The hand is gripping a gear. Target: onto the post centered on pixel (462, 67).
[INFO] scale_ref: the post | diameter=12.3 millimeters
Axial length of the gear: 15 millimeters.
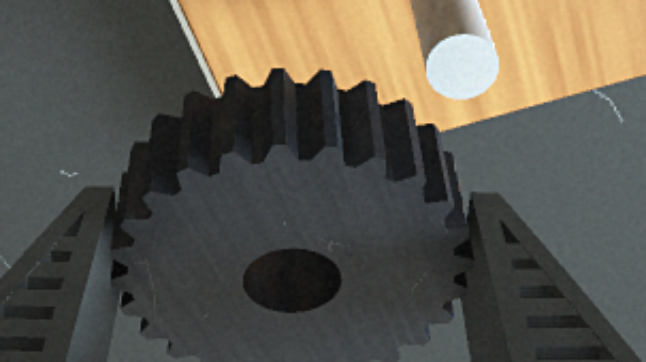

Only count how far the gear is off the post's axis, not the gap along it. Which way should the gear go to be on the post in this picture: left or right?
right

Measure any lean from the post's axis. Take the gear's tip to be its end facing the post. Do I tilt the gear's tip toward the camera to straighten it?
No.

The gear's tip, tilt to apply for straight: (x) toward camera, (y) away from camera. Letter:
y

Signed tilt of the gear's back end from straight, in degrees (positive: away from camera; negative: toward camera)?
+8°

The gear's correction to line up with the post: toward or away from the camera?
Toward
